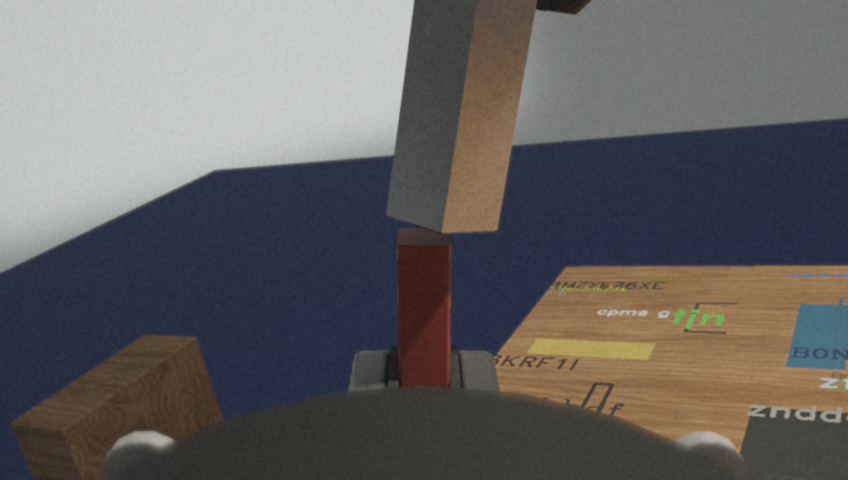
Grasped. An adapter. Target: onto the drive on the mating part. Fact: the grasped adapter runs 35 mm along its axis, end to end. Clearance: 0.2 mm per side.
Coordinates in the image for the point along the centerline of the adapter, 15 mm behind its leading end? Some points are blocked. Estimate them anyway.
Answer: (459, 92)
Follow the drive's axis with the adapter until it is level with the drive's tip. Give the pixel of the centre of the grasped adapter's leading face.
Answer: (440, 234)
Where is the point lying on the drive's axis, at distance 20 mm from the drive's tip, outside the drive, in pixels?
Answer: (424, 69)
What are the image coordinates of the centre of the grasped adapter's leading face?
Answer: (441, 215)
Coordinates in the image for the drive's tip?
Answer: (424, 236)
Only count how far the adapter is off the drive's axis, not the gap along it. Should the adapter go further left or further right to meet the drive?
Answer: left
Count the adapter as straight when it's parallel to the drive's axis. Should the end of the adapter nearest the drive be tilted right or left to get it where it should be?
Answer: right
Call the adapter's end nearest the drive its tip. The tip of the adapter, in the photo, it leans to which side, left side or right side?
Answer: left
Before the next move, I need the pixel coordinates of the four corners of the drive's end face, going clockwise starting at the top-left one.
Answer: (398, 228), (449, 228), (451, 244), (396, 244)
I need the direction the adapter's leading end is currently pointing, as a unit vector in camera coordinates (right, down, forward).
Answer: [-0.14, 0.94, 0.31]
